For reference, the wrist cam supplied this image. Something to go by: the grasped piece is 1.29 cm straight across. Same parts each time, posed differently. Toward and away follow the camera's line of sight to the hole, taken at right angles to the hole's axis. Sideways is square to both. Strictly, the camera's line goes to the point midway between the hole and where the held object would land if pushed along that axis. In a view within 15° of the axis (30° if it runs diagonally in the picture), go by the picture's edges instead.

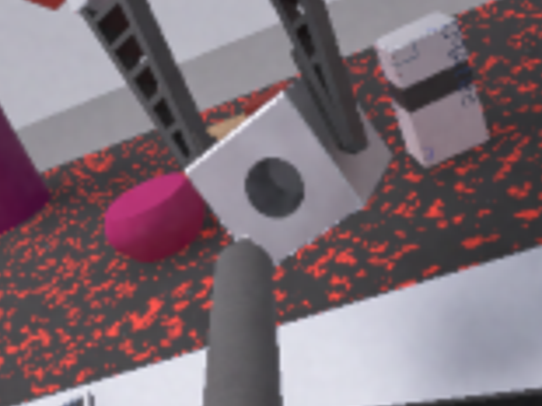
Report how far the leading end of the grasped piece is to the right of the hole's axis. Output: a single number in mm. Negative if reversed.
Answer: 0.4

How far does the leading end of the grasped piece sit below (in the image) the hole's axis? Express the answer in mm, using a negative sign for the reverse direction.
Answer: 3.0
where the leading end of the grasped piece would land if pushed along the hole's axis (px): (275, 199)
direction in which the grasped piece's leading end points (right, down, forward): [-0.01, -0.51, 0.86]
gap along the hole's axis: 27.7 mm

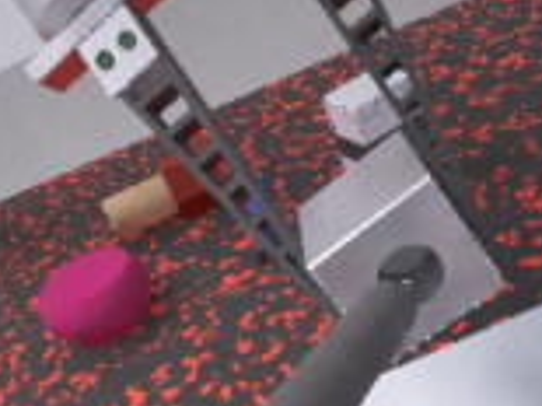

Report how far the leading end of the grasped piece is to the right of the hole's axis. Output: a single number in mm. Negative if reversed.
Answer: -1.2

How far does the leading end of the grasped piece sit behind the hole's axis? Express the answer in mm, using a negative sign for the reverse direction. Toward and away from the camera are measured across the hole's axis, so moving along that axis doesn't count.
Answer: -1.6
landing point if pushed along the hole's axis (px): (403, 272)
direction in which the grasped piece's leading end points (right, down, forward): [0.35, -0.39, 0.85]
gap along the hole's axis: 6.3 mm
